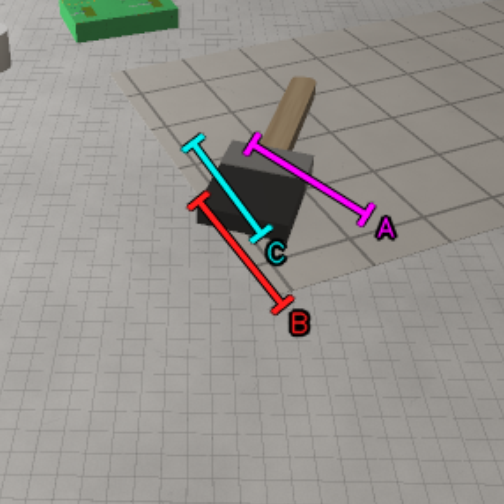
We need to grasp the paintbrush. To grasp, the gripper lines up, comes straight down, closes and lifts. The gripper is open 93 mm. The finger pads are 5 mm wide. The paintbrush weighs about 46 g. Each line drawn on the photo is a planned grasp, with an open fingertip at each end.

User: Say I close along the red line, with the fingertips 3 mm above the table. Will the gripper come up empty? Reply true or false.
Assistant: true
